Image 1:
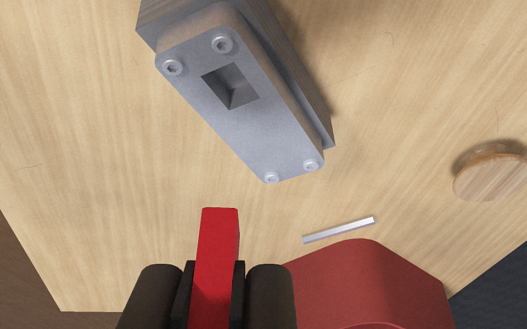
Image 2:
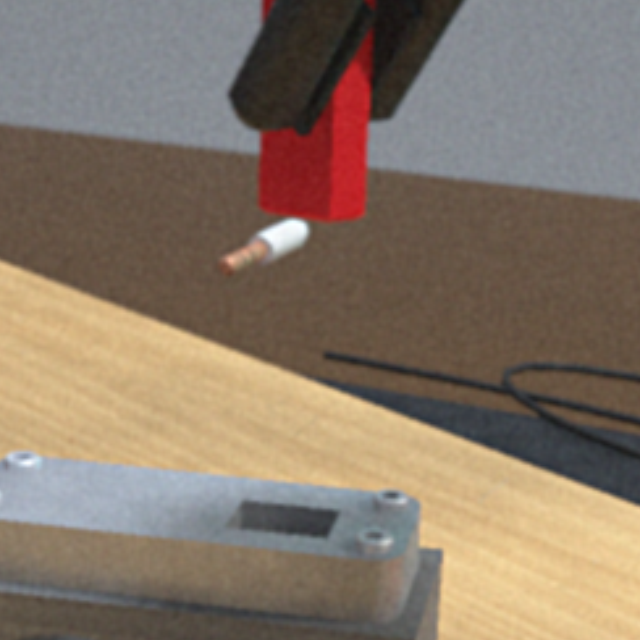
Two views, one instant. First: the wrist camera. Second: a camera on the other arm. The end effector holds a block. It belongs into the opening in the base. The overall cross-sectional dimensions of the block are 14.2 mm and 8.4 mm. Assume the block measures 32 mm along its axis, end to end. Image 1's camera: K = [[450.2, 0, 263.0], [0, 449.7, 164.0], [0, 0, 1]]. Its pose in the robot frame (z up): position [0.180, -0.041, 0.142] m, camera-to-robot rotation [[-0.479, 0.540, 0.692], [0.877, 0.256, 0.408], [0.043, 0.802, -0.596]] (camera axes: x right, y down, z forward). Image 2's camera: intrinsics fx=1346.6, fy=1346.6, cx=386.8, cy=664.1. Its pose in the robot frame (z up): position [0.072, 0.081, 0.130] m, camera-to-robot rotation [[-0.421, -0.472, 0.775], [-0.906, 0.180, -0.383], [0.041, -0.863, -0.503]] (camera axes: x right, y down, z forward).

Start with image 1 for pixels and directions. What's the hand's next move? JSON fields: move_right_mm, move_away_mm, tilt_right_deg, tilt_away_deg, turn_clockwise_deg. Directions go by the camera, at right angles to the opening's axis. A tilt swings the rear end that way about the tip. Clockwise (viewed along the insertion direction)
{"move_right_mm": 2.3, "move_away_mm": 3.5, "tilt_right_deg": 4, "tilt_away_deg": -3, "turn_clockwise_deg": -27}
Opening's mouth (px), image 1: [231, 87]
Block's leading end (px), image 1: [222, 219]
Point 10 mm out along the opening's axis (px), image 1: [231, 109]
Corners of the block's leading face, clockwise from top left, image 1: [206, 206], [234, 207], [236, 230], [211, 229]
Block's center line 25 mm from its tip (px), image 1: [212, 320]
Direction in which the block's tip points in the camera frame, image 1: [0.03, -0.83, 0.56]
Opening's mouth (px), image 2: [283, 518]
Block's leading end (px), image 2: [311, 216]
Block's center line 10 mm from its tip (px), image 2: [313, 146]
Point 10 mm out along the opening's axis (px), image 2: [283, 464]
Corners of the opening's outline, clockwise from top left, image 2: [242, 499], [341, 510], [327, 538], [223, 527]
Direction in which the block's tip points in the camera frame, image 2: [-0.05, 0.90, 0.43]
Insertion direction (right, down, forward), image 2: [-0.04, 0.86, 0.50]
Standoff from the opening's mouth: 51 mm
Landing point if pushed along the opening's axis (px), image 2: [307, 520]
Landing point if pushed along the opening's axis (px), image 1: [224, 79]

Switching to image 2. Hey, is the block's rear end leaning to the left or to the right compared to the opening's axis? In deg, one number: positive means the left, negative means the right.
-1
